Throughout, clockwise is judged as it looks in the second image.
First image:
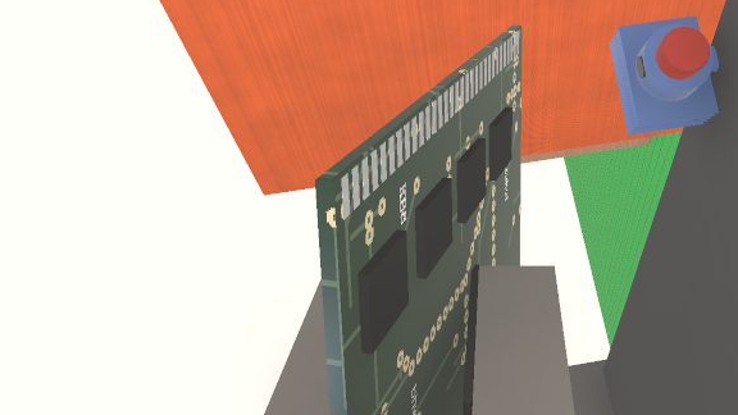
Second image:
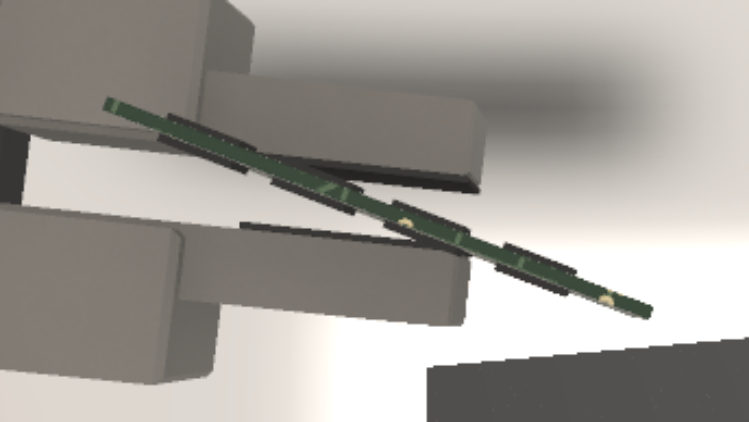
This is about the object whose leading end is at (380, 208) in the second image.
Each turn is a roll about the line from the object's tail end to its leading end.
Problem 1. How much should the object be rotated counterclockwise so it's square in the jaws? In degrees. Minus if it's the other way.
15
